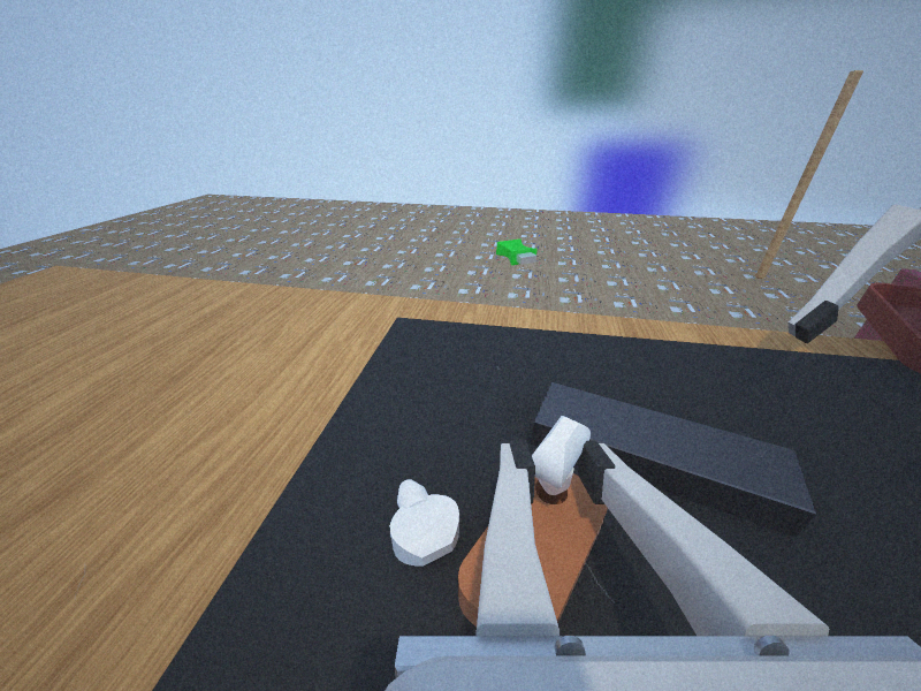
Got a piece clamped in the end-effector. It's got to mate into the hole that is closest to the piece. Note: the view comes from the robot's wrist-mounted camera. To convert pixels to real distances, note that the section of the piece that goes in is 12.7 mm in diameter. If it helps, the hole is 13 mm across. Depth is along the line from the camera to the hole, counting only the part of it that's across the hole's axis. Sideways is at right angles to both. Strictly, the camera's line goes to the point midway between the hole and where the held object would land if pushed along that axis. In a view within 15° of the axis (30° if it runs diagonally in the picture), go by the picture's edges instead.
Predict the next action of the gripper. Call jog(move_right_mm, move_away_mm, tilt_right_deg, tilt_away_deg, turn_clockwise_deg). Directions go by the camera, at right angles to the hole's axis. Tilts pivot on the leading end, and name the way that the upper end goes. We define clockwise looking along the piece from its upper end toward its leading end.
jog(-0.1, 0.0, 0, 0, 0)

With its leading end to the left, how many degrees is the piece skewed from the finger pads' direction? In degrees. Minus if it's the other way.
-0.1

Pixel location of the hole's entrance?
(551, 489)

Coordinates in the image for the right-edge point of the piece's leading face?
(560, 490)

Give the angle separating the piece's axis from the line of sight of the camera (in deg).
37.8

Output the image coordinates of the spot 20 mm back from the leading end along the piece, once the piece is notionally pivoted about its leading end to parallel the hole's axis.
(559, 455)

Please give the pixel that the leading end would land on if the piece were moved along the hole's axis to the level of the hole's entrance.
(551, 489)

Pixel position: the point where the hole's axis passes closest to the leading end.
(551, 488)
